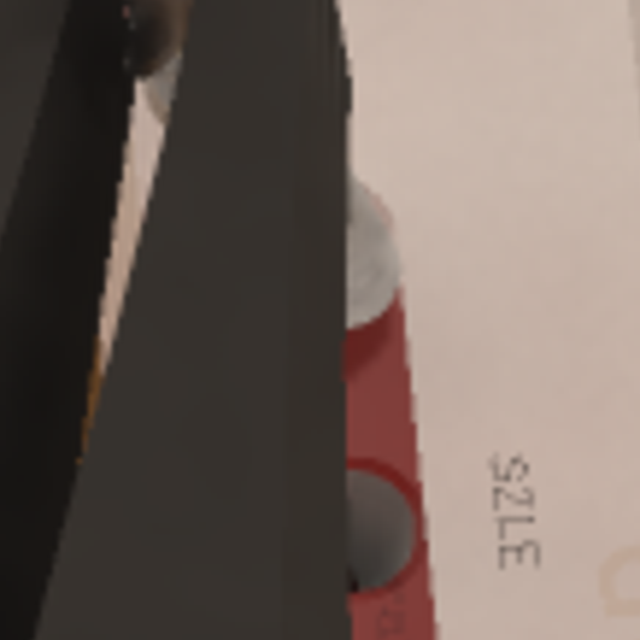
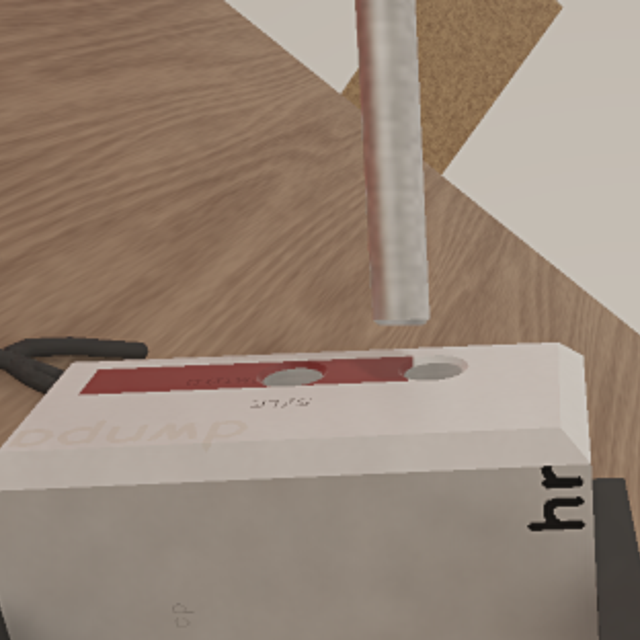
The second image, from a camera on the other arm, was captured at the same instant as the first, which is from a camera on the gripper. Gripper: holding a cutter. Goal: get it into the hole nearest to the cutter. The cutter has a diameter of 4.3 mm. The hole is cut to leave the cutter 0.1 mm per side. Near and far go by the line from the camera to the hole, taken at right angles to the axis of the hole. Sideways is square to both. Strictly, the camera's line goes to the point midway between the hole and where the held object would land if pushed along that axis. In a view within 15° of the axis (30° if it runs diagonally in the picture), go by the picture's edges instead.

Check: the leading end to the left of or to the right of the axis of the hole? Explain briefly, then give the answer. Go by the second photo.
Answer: Leading end at [401, 324], hole at [433, 367]
Gap along the axis ≈ 3.5 mm
Pushed straight in, it lands at [406, 368]
Its miss has a component of 26.6 px to the left
Scale that way ≈ 13.15 px/mm
Offset = 26.6 / 13.15 = 2.0 mm
Answer: Left

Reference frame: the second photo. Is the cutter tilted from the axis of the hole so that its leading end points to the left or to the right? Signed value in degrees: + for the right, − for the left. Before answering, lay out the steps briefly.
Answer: Leading end at [401, 324]
20 mm back along its center line: [387, 42]
If it were straight, that would be at [368, 41]
The difference has a component of 18.0 px to the right
At about 14.47 px/mm, that's 18.0 / 14.47 = 1.2 mm
Its rear end leans asin(1.2 / 20) = 3° that way, so its leading end points to the left
Answer: -3

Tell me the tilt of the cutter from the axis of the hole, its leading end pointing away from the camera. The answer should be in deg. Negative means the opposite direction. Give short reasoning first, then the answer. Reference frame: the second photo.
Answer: If it were straight, the cutter would be seen about 71° from end-on
It's seen about 89° from end-on
Its rear end leans 89 - 71 = 18° further from the camera, so its leading end points nearer to the camera
Answer: -18
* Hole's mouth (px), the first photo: [327, 243]
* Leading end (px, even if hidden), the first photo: [343, 274]
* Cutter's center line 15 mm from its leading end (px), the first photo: [269, 159]
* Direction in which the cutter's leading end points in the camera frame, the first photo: [-0.03, 0.26, 0.97]
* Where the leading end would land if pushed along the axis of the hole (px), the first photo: [329, 297]

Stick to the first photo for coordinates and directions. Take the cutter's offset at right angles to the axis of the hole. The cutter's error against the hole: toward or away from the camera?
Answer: Toward

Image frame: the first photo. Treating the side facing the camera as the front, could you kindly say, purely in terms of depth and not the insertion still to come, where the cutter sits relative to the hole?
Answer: In front of it
